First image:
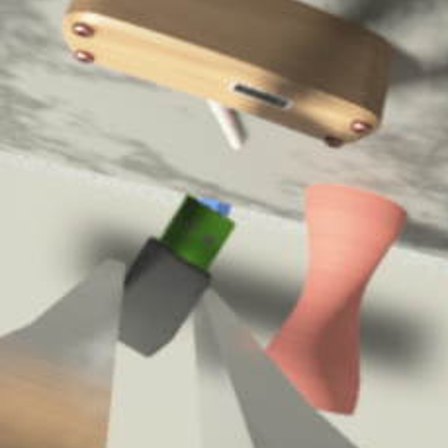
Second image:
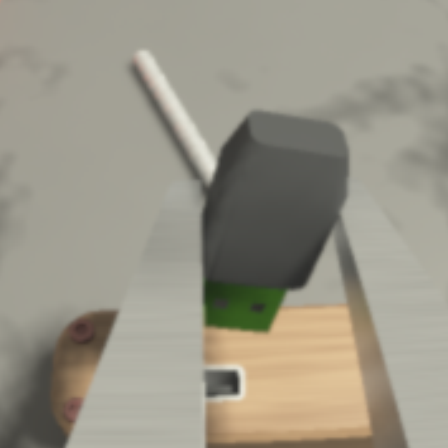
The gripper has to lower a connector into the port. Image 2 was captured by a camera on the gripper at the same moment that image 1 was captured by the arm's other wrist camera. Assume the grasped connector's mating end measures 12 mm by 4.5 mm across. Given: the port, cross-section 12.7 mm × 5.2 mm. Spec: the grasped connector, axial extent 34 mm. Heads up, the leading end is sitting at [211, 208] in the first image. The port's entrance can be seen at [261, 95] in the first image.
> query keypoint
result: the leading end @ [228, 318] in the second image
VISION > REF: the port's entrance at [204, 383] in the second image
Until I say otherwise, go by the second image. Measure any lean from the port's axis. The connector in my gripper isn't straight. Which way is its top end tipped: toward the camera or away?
Away from the camera.

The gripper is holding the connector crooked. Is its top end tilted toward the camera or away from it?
away

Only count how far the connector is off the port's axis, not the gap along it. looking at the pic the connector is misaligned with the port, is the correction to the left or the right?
to the left

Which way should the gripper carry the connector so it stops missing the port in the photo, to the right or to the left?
It should carry it to the left.

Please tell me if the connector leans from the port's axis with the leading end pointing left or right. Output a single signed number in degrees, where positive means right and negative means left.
-13.1

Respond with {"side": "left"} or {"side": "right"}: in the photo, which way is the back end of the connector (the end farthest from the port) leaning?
{"side": "right"}
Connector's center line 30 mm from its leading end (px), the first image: [137, 324]
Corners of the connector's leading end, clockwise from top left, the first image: [187, 192], [234, 221], [237, 224], [188, 194]
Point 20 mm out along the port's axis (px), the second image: [203, 338]
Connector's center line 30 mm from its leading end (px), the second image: [288, 161]
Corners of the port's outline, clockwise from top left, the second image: [169, 370], [239, 369], [240, 396], [169, 397]
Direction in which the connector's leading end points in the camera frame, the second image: [-0.21, 0.74, 0.64]
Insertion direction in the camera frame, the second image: [0.02, 0.57, 0.82]
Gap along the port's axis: 27.4 mm
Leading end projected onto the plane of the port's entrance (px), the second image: [225, 383]
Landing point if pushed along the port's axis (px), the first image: [245, 90]

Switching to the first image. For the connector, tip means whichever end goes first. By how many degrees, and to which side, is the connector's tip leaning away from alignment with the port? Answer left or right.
15.9 degrees, right
